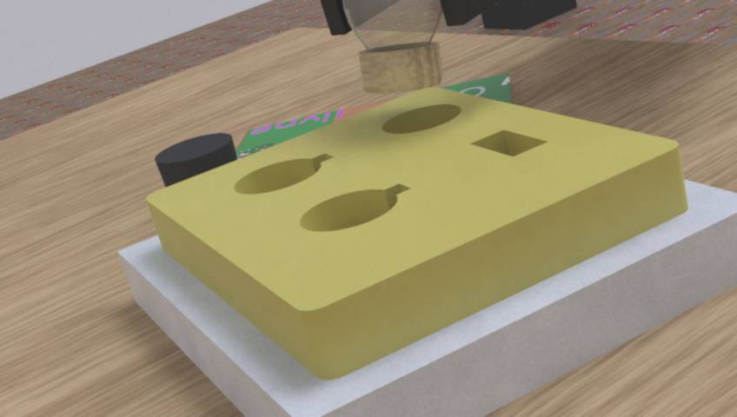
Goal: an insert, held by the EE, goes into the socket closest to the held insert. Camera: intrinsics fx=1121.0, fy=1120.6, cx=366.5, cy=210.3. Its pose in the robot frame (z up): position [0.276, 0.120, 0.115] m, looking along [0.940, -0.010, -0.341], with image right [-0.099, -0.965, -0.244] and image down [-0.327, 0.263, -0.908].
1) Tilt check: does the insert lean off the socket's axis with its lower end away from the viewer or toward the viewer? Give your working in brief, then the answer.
If it were straight, the insert would be seen about 76° from end-on
It's seen about 84° from end-on
Its rear end leans 84 - 76 = 8° away from the viewer, so its lower end points toward the viewer
Answer: Toward
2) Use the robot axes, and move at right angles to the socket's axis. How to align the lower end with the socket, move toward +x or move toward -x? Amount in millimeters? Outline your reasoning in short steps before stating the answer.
Move to the right ≈ 2.8 mm, along [-0.08, -1.00, 0.00]
Move away from the viewer ≈ -4.4 mm, along [1.00, -0.08, 0.00]
x: 2.8 × -0.08 + -4.4 × 1.0 = -4.6 mm
Answer: 4.6 mm -x
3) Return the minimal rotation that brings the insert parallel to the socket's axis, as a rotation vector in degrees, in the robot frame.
[-7, -8, 0]
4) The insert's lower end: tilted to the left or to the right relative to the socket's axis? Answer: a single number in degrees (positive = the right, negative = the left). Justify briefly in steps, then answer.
Lower end at (403, 87)
20 mm back along its center line: (394, 13)
If it were straight, that would be at (385, 16)
The difference has a component of 9.0 px to the right
At about 3.77 px/mm, that's 9.0 / 3.77 = 2.4 mm
Its rear end leans asin(2.4 / 20) = 7° that way, so its lower end points to the left
Answer: -7
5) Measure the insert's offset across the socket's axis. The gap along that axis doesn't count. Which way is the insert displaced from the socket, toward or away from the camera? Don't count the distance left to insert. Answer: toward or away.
away
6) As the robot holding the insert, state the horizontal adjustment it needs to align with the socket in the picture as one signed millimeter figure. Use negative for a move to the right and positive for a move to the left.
-2.8 mm
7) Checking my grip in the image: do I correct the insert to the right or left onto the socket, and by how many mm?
Right, 2.8 mm
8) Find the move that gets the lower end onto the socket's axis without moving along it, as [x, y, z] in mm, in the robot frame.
[-4.6, -2.4, 0.0]
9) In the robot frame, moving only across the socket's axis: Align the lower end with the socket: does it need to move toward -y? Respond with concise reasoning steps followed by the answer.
Move to the right ≈ 2.8 mm, along [-0.08, -1.00, 0.00]
Move away from the viewer ≈ -4.4 mm, along [1.00, -0.08, 0.00]
y: 2.8 × -1.0 + -4.4 × -0.08 = -2.4 mm
Answer: Yes
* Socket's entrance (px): (421, 118)
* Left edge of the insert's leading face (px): (365, 92)
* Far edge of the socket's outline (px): (418, 108)
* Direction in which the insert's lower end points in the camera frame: [0.13, 0.97, 0.21]
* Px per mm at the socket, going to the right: 3.7
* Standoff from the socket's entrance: 8.4 mm
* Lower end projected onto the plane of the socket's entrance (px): (410, 116)
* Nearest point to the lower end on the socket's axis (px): (414, 89)
